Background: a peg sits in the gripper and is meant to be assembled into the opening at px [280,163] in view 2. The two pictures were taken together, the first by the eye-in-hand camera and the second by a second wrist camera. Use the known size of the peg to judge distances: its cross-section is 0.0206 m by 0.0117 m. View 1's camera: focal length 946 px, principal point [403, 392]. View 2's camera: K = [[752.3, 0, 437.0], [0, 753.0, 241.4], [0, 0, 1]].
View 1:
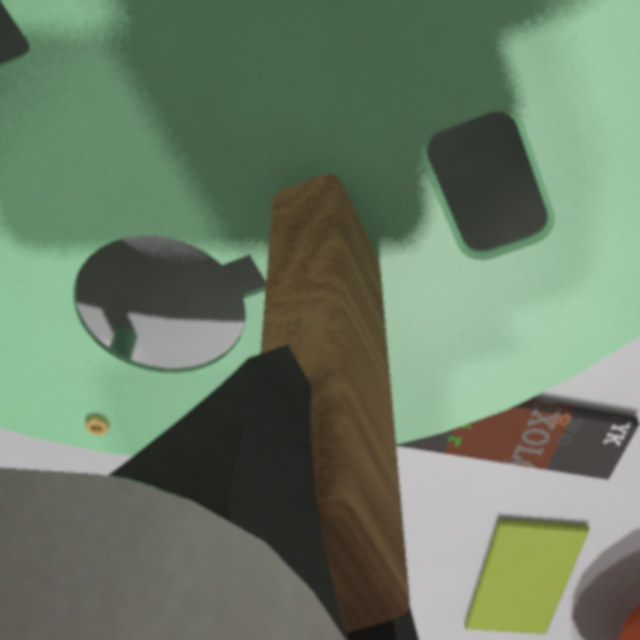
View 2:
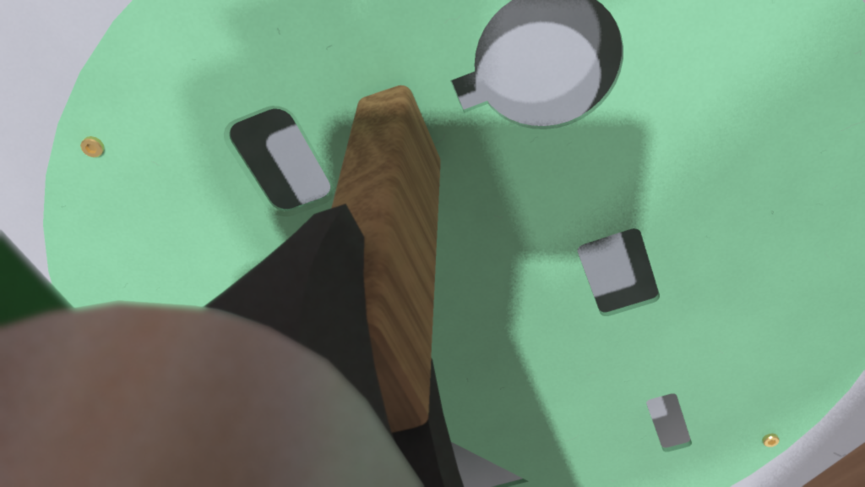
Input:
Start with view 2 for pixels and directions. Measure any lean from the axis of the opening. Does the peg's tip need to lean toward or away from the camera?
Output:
It needs to lean away from the camera.
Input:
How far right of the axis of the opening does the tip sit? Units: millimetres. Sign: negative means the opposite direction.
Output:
23
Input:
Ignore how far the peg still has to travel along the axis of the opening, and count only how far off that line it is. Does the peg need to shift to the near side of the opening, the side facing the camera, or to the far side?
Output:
far
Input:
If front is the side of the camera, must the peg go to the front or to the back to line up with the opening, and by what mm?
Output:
To the back, 14 mm.
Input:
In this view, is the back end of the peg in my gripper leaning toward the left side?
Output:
Yes
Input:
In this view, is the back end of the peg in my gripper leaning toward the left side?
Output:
Yes
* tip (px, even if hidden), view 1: [328, 232]
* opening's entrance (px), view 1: [489, 188]
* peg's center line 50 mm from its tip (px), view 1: [330, 443]
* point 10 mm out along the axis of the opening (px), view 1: [495, 221]
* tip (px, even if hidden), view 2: [400, 132]
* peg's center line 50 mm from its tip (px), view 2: [378, 287]
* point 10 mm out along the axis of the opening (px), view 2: [272, 188]
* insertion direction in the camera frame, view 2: [-0.01, -0.58, 0.81]
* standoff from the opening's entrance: 0 mm
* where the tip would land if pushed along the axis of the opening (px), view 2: [400, 131]
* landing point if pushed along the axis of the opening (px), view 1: [328, 231]
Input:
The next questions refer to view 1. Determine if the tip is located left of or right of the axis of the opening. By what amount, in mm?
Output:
left, 26 mm
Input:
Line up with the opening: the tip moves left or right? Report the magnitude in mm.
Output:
right, 26 mm
